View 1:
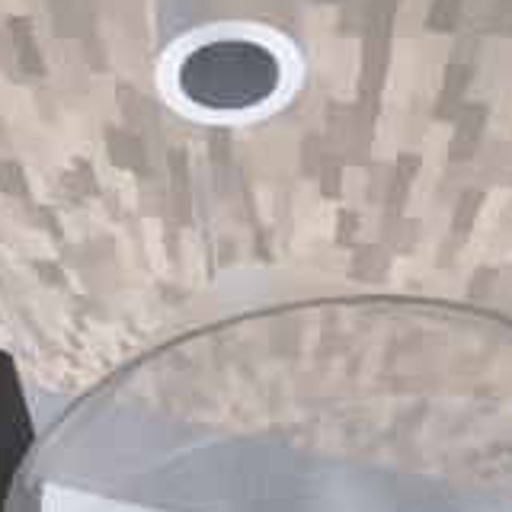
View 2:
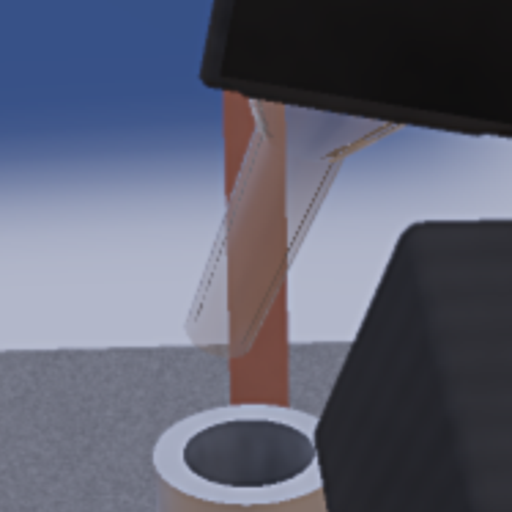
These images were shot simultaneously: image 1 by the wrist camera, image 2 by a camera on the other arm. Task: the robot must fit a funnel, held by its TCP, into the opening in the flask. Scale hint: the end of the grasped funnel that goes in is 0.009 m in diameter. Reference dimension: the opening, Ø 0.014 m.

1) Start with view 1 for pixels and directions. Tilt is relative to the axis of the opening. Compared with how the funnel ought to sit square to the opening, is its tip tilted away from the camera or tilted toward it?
Away from the camera
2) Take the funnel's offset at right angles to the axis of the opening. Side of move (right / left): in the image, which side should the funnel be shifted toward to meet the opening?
Right
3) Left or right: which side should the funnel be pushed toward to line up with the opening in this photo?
right
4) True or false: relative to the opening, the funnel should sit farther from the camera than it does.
False
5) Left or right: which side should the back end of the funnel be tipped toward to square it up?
Left
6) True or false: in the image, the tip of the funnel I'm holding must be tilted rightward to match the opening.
True
